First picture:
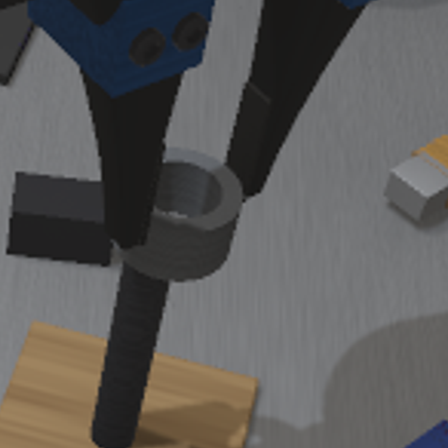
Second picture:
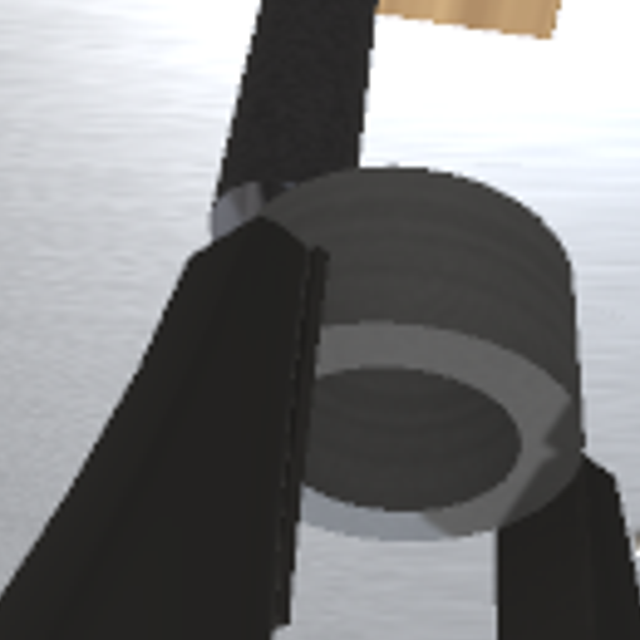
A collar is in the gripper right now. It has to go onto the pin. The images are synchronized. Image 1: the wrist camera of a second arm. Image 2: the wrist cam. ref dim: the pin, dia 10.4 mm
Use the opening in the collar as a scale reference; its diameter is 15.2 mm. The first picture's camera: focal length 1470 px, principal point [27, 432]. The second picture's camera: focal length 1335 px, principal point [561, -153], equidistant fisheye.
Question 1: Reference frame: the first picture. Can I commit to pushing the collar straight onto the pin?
No. Shift the collar 3 mm to the left and 9 mm further from the camera. Then slide it straight on.
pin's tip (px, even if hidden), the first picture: [155, 231]
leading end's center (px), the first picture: [170, 240]
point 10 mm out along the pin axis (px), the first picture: [163, 194]
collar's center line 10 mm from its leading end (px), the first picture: [179, 200]
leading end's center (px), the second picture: [402, 287]
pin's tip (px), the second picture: [279, 233]
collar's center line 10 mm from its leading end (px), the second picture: [395, 405]
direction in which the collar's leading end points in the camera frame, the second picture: [-0.04, -0.48, 0.88]
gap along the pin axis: 7 mm
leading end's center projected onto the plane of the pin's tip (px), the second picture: [407, 214]
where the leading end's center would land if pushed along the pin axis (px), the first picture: [164, 266]
